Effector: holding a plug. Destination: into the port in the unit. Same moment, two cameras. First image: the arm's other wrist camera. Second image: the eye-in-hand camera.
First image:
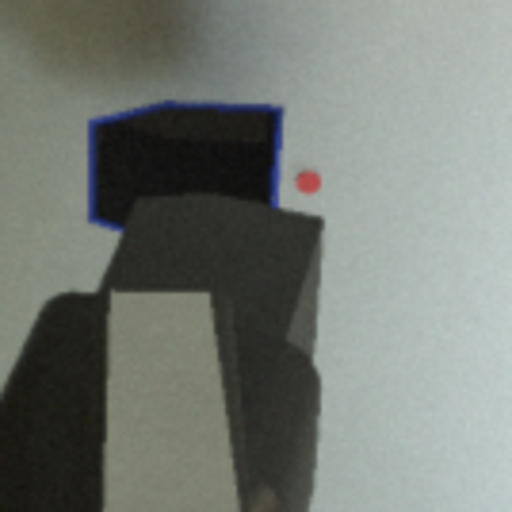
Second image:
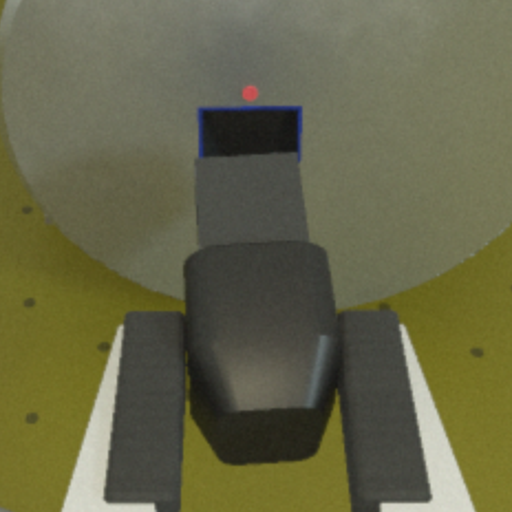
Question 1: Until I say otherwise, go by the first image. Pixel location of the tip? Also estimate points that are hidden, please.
(228, 262)
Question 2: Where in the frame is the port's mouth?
(183, 175)
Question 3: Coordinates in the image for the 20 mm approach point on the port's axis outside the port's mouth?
(179, 349)
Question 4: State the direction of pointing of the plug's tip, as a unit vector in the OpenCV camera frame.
[0.31, -0.45, 0.84]
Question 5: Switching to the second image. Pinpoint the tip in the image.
(245, 187)
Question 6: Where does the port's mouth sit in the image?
(250, 152)
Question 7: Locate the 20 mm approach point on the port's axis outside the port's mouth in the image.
(254, 255)
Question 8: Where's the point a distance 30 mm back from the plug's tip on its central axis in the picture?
(267, 420)
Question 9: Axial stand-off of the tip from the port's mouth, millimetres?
11.5 mm
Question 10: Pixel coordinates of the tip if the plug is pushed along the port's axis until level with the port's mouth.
(242, 131)
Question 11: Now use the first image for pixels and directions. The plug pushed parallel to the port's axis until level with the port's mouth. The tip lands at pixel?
(227, 167)
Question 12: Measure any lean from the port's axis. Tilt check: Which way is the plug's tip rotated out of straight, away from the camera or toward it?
The tip is rotated 3° toward the camera.
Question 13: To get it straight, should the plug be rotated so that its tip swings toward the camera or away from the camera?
Away from the camera
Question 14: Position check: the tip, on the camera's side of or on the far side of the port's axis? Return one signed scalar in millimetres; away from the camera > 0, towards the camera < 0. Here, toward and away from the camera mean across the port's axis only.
-0.9
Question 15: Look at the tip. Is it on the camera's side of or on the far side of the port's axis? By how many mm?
camera's side, 0.9 mm
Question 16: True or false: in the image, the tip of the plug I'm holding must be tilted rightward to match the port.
False
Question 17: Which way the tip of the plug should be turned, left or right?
It should be turned to the left.
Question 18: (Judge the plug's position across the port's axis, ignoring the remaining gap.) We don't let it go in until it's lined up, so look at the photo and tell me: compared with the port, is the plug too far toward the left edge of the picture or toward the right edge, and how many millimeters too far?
Toward the right edge, 3.5 mm
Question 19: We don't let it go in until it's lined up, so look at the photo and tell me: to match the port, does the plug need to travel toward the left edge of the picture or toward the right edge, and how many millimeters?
Toward the left edge, 3.5 mm
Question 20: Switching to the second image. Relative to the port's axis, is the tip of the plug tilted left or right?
left
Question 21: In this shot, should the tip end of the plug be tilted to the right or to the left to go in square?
It should be tilted to the right.
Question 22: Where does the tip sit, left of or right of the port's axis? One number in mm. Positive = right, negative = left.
-0.9
